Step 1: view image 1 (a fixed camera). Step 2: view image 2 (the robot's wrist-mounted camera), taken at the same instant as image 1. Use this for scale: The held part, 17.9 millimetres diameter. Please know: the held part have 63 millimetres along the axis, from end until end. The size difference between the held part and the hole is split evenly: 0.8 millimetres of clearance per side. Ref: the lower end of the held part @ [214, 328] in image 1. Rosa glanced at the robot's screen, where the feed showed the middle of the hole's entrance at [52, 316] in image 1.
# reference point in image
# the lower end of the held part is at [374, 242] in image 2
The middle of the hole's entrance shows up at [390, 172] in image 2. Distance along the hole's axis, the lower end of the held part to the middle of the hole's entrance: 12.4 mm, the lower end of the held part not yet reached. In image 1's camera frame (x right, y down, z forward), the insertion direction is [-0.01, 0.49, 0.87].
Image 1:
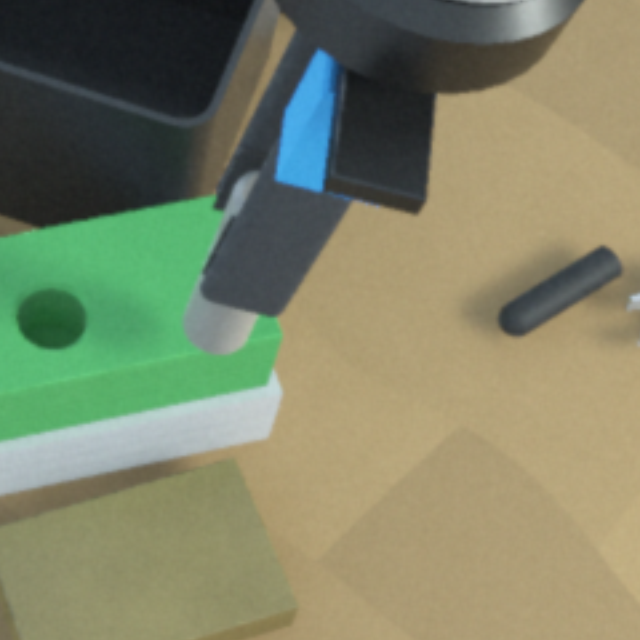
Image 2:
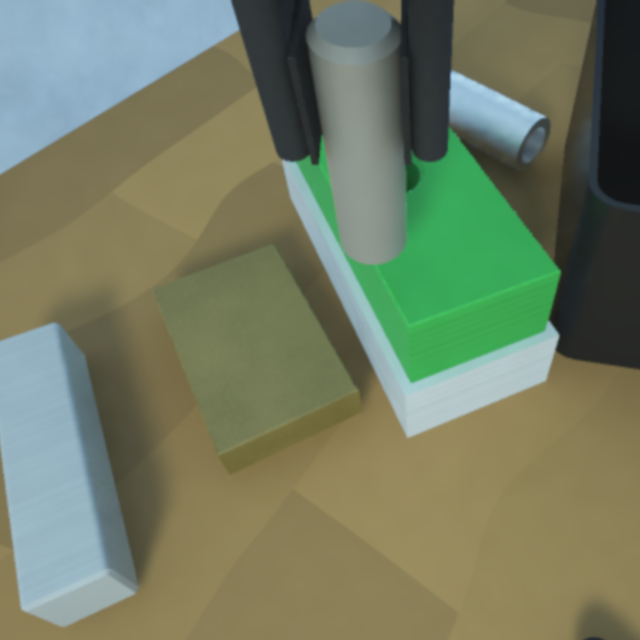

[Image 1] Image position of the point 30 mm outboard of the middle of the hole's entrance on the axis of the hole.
[57, 257]

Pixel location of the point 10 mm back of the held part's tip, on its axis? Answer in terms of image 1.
[222, 309]

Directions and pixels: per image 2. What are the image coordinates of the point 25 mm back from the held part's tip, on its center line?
[367, 175]

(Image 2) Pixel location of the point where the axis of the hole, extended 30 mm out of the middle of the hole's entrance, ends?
[385, 89]

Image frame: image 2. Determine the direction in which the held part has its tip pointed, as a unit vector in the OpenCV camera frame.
[-0.02, 0.49, 0.87]

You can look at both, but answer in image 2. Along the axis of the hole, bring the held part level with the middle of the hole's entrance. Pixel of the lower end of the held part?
[377, 272]

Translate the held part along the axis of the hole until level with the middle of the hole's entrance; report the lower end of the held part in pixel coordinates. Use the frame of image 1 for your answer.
[208, 351]

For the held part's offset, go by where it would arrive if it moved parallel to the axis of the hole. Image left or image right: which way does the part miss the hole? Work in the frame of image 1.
Image right

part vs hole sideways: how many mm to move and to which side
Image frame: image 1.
43.4 mm, left

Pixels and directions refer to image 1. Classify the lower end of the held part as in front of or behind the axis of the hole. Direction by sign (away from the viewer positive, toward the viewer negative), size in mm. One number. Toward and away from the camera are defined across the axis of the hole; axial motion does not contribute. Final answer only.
-3.3

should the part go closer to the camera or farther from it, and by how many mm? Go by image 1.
farther from the camera, 3.3 mm

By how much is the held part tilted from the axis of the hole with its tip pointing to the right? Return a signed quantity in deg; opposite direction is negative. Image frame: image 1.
-5

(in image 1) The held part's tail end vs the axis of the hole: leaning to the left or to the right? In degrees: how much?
right, 5°
